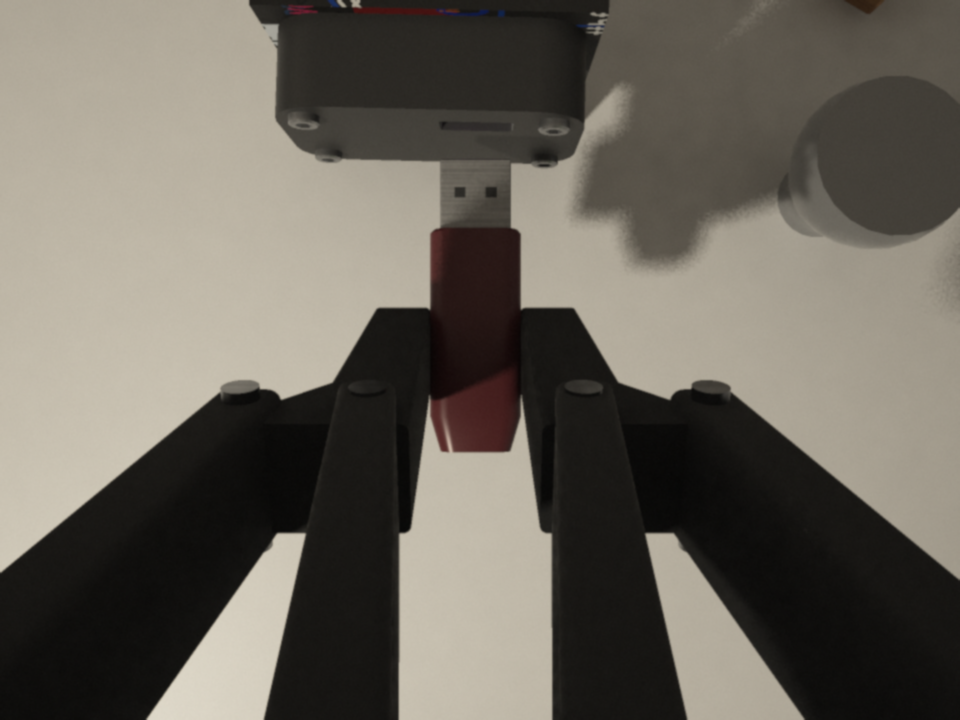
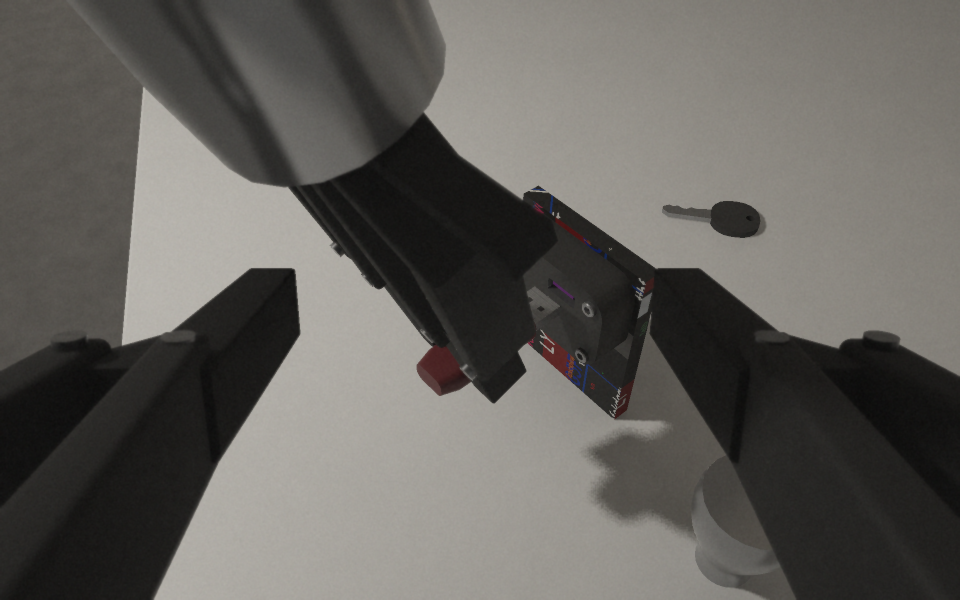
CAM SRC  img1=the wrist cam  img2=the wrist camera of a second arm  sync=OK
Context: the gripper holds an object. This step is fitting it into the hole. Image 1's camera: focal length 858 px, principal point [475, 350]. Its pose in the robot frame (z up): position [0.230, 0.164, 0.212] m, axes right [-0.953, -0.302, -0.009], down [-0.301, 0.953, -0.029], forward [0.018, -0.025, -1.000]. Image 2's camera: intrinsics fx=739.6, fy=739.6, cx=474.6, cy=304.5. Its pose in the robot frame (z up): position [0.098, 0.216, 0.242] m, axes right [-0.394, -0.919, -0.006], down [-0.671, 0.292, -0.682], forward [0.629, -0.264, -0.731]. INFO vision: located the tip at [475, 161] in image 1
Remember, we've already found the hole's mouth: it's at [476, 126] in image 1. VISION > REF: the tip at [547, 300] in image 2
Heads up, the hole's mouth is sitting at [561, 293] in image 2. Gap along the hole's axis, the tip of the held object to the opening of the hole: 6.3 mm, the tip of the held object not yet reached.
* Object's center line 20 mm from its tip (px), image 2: [502, 330]

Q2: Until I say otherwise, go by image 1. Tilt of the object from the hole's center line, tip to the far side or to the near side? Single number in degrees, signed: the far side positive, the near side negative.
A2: 0
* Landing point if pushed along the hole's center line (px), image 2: [561, 291]
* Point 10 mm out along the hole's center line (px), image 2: [538, 307]
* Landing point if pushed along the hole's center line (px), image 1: [476, 125]
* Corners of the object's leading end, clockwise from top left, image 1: [440, 158], [511, 158], [509, 165], [441, 165]

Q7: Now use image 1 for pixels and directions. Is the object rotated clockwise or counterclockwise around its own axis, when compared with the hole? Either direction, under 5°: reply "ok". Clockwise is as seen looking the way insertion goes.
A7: ok
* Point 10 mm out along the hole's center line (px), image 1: [474, 184]
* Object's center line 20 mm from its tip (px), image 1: [475, 278]
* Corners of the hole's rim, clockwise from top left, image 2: [548, 277], [575, 298], [573, 309], [547, 288]
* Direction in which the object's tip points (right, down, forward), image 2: [0.76, -0.48, 0.44]

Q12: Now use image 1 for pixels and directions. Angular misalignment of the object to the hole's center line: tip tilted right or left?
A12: Left
